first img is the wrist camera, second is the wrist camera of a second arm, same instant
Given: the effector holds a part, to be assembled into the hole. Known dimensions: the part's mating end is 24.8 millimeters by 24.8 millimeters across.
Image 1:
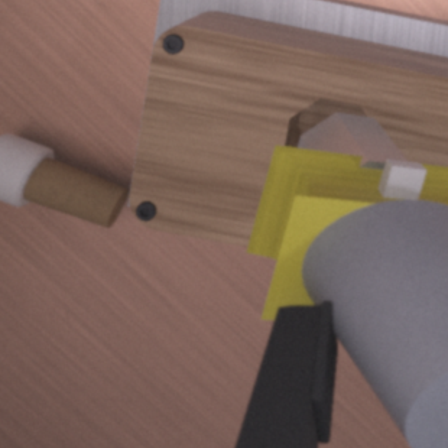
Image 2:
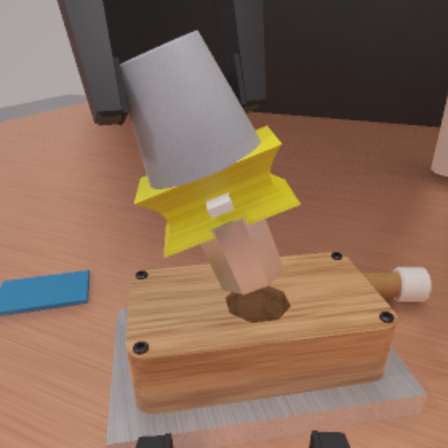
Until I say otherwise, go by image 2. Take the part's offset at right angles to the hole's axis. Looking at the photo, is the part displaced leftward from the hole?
Yes
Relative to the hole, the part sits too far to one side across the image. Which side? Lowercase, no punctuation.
left
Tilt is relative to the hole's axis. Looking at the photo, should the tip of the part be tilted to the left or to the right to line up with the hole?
To the left.
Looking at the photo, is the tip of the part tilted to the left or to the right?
To the right.
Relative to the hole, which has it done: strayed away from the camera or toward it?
toward
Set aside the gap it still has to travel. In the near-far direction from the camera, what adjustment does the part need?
Move it farther from the camera.
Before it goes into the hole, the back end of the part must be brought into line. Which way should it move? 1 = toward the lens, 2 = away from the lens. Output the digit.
2
